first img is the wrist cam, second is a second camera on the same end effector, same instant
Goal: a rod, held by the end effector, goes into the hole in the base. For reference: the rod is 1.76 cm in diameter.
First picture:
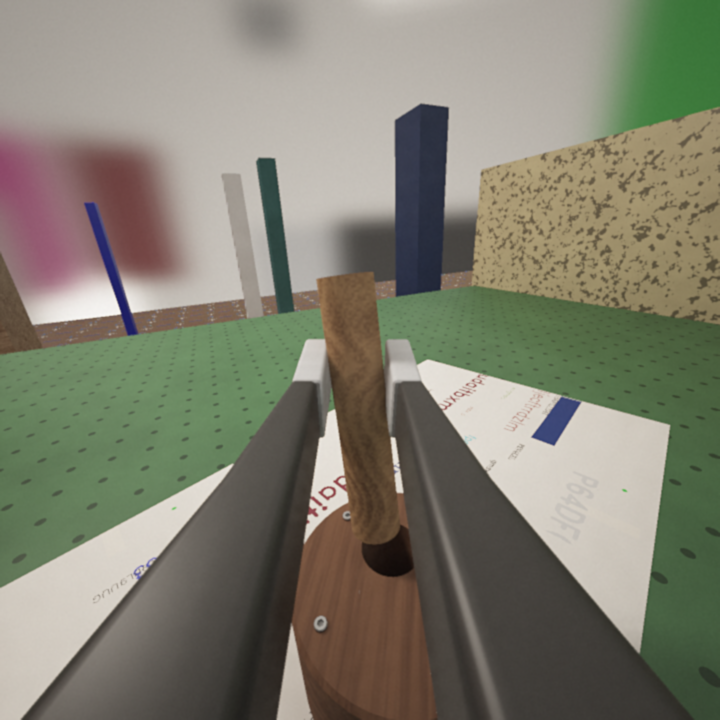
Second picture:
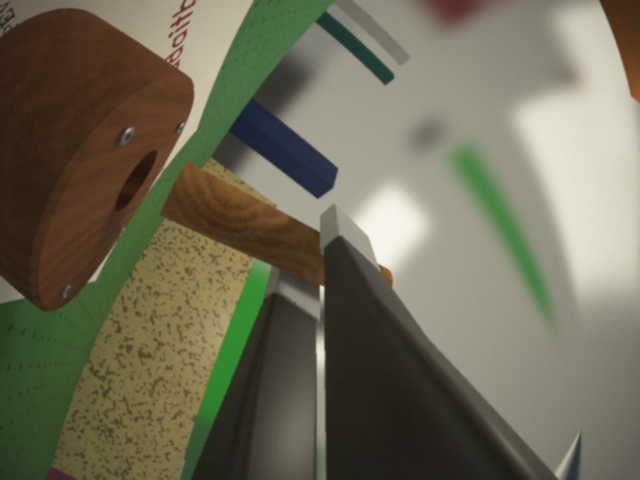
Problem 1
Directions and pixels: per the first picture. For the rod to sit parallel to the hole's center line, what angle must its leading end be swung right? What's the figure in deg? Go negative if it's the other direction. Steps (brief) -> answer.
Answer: Leading end at (375, 524)
50 mm back along its center line: (359, 394)
If it were straight, that would be at (371, 404)
The difference has a component of 12.2 px left
At about 3.14 px/mm, that's 12.2 / 3.14 = 3.9 mm
Its back end leans asin(3.9 / 50) = 4° that way, so its leading end points right
Answer: -4

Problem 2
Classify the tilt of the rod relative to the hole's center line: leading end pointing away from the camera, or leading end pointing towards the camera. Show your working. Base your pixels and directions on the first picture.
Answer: Leading end at (375, 524)
50 mm back along its center line: (359, 394)
If it were straight, that would be at (371, 404)
The difference has a component of 12.1 px away from the camera
At about 1.56 px/mm, that's 12.1 / 1.56 = 7.8 mm
Its back end leans asin(7.8 / 50) = 9° that way, so its leading end points towards the camera
Answer: towards

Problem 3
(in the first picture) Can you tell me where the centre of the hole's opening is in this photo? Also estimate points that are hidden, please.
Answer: (390, 547)

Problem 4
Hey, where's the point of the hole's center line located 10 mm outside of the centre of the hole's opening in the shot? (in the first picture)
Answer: (390, 527)

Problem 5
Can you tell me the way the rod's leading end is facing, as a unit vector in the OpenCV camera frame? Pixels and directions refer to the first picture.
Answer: [0.12, 0.97, 0.21]

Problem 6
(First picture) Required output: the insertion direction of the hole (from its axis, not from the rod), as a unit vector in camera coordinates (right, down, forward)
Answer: [0.05, 0.93, 0.36]

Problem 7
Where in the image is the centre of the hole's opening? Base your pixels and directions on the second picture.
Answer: (136, 180)

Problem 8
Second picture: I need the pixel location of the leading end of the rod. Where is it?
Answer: (172, 187)

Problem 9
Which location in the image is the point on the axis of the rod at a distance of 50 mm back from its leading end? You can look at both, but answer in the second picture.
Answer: (306, 252)

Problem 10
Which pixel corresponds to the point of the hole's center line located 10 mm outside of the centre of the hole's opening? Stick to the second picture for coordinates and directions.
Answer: (161, 198)

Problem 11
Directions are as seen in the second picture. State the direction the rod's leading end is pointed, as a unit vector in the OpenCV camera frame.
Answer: [-0.76, -0.39, -0.51]

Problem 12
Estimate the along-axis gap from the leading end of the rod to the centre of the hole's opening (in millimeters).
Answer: 11.2 mm

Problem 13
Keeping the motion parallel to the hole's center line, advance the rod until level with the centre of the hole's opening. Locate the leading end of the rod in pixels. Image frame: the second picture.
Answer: (143, 167)

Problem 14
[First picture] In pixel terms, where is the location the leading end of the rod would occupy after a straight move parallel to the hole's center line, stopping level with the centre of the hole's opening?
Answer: (376, 546)
